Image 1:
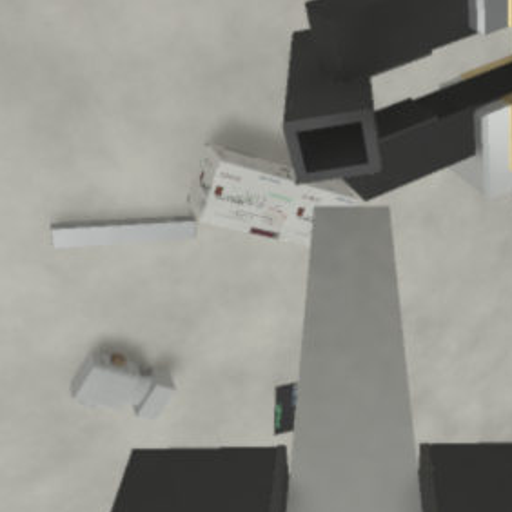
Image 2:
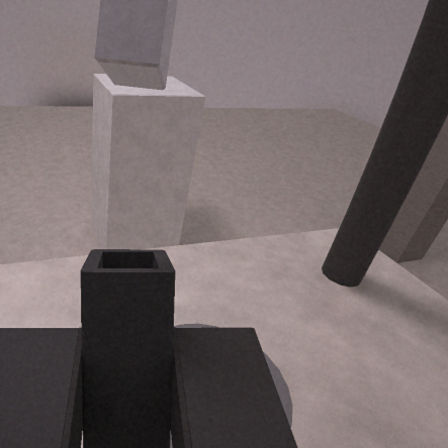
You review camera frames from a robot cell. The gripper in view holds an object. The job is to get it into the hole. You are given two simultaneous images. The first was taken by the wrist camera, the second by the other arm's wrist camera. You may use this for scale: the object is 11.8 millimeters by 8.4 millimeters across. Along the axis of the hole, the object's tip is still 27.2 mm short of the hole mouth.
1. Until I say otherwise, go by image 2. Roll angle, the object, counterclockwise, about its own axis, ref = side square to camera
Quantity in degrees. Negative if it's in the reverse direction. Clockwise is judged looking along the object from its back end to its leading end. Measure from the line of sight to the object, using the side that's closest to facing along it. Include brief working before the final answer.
Across its leading end, its midline runs from (104, 74) to (162, 80)
Square to the camera, that would run from (103, 72) to (162, 81)
So it's rolled about 11° clockwise
Answer: -11
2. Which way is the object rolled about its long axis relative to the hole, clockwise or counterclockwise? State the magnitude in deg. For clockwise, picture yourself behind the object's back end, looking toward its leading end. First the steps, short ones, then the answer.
Across its leading end, its midline runs from (104, 74) to (162, 80)
Matched to the hole, that would run from (103, 72) to (162, 81)
So it's rolled about 9° clockwise
Answer: Clockwise, 9 degrees
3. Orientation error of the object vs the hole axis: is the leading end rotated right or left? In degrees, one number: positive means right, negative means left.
-7
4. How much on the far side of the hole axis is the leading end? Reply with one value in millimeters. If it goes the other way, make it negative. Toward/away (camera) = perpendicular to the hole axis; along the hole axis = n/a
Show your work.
Image 2: leading end at (133, 77), hole at (128, 259)
Image 1: leading end at (351, 228), hole at (333, 148)
Let g be the gap along the axis, d the offset away from image 2's camera, and s the offset to the right in image 2
s ≈ 0.5 mm
In image 2 it looks 25.9 mm out along the axis: 0.98 g + 0.22 d = 25.9
In image 1 it looks 2.8 mm across the axis (right is positive): -0.99 d - 0.17 s = 2.8
Solving: g = 27.1 mm, d = -2.9 mm
Answer: -2.9
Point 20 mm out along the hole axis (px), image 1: (333, 208)
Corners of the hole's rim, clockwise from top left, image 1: (295, 131), (361, 121), (368, 163), (306, 173)
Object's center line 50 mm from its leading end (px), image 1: (354, 478)
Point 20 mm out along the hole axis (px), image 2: (129, 132)
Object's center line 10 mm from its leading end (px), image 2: (142, 1)
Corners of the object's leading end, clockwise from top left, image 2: (94, 60), (159, 67), (165, 91), (112, 85)
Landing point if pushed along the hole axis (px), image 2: (131, 263)
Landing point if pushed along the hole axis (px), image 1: (348, 143)
